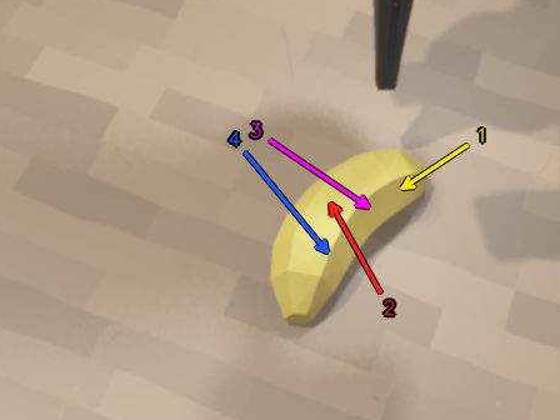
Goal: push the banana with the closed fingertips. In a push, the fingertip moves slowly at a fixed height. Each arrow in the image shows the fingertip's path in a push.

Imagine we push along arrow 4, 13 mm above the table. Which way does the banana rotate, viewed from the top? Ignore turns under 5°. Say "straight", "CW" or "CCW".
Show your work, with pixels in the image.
The push goes from (245, 153) to (326, 251).
In the image, it goes mostly down.
The center of mass is at (342, 218).
The push's line passes left of the center of mass.
Pushing down, left of the center of mass, turns it counterclockwise.
Answer: CCW
